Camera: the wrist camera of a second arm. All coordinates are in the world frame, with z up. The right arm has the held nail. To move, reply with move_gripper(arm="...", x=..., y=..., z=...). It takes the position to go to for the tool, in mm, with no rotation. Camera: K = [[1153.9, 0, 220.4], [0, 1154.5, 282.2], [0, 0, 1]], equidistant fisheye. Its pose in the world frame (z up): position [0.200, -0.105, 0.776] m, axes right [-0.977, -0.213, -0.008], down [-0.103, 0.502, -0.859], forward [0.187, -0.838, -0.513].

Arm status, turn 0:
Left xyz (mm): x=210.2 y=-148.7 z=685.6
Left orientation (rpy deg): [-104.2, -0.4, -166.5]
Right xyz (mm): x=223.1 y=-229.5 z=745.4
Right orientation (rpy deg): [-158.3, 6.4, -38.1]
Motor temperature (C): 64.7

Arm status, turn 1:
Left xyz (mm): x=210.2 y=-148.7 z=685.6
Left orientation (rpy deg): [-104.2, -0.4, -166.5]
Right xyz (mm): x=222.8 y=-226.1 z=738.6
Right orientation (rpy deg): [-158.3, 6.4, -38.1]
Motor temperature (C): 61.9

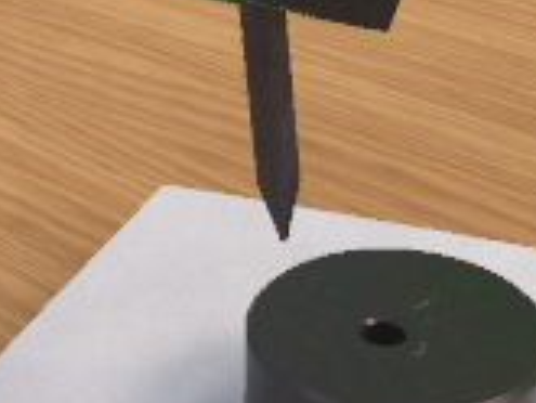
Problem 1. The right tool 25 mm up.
move_gripper(arm="right", x=222.8, y=-226.1, z=763.6)
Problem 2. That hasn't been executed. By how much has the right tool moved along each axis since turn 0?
x=-0.3 y=3.4 z=-6.8
